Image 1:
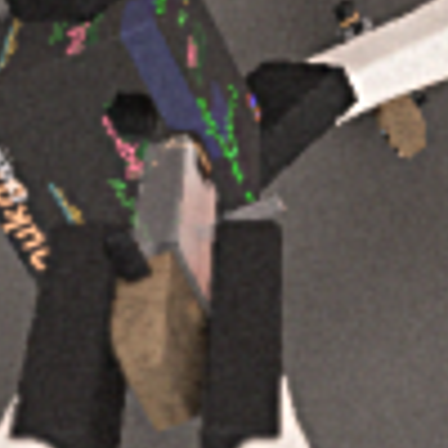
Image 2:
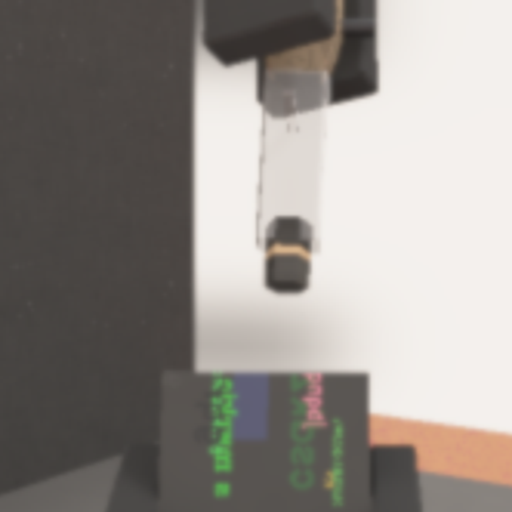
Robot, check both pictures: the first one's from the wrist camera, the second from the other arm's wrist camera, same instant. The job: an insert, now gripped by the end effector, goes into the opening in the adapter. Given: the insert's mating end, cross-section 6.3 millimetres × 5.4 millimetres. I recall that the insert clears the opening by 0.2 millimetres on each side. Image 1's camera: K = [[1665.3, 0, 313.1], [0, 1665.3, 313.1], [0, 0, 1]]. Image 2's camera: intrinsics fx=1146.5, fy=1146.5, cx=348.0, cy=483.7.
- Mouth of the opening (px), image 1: (132, 115)
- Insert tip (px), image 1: (183, 150)
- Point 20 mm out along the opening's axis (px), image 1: (120, 198)
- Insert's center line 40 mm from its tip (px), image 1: (164, 337)
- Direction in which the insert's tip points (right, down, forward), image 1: [-0.03, -0.51, 0.86]
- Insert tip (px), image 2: (286, 288)
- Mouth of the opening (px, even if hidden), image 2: (296, 389)
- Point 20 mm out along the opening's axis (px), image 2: (297, 252)
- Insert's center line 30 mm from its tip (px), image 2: (296, 81)
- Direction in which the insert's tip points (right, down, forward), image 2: [-0.04, 0.98, -0.19]
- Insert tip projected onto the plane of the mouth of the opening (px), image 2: (285, 375)
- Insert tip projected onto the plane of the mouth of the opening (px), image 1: (187, 103)
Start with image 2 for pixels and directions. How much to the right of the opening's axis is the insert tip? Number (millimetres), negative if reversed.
-1.5
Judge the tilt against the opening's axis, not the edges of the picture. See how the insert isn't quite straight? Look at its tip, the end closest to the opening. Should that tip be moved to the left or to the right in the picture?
Right
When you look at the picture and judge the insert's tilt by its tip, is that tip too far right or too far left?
The tip is too far left.
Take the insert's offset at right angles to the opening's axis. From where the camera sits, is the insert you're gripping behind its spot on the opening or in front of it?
In front
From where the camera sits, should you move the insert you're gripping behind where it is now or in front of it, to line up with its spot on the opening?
Behind
